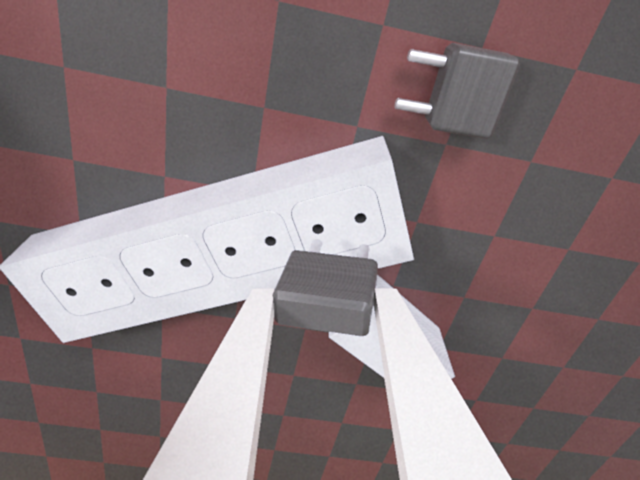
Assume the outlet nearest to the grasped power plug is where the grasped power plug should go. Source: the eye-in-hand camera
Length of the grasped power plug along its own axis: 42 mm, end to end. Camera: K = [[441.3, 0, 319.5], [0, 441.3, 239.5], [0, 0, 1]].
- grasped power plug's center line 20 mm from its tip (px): [331, 275]
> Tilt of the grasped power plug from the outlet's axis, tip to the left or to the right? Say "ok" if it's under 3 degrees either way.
right
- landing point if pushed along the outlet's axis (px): [339, 224]
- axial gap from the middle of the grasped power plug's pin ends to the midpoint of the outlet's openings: 16 mm
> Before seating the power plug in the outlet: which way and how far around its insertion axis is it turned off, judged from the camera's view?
clockwise 16°
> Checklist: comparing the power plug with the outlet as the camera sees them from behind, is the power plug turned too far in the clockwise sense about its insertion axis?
Yes
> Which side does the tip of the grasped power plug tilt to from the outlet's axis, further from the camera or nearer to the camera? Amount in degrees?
0 degrees
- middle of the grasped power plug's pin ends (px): [340, 245]
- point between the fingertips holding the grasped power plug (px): [324, 295]
